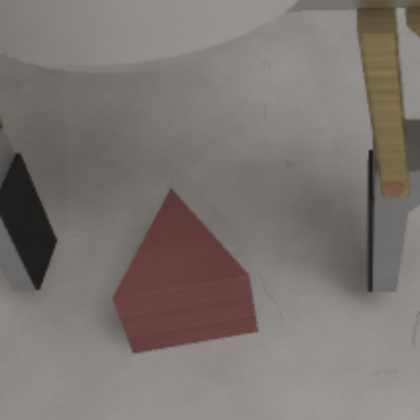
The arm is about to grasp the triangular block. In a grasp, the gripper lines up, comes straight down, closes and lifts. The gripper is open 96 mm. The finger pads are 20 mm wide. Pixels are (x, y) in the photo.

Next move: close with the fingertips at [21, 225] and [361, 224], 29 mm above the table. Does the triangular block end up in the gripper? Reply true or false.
false
